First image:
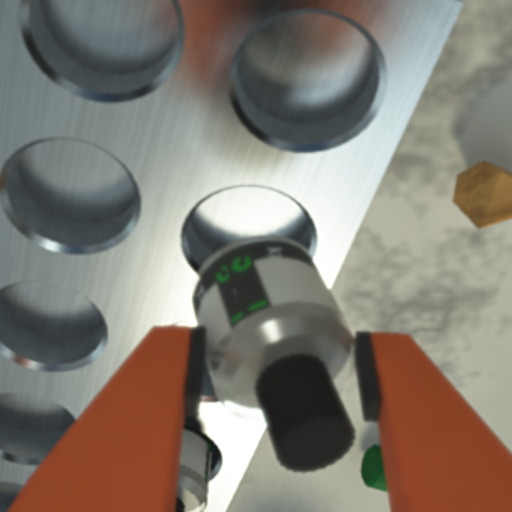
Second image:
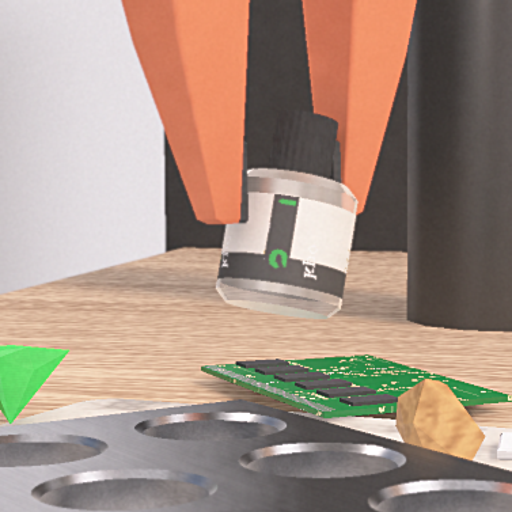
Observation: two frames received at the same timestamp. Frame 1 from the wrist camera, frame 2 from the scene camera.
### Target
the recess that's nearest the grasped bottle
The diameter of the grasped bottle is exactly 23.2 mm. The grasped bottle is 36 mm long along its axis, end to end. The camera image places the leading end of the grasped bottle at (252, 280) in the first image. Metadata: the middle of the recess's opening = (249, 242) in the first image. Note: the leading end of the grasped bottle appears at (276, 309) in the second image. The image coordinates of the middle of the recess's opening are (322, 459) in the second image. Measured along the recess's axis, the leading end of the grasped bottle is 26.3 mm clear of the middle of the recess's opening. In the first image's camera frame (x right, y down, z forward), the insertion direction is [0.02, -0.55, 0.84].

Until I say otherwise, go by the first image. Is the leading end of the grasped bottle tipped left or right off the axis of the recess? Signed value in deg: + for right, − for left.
-15

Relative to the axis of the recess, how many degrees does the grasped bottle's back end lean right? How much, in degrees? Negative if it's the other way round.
+15

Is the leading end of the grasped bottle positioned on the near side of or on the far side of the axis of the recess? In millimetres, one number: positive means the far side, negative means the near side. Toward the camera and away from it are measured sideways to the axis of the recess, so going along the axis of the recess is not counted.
-12
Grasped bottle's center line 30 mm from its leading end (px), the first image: (302, 410)
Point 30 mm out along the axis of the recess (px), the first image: (246, 342)
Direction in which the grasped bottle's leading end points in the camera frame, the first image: [-0.24, -0.52, 0.82]
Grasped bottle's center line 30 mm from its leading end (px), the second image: (302, 150)
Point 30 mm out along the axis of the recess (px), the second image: (322, 294)
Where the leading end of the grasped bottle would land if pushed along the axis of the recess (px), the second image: (277, 450)
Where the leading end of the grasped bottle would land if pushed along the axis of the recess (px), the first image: (253, 198)
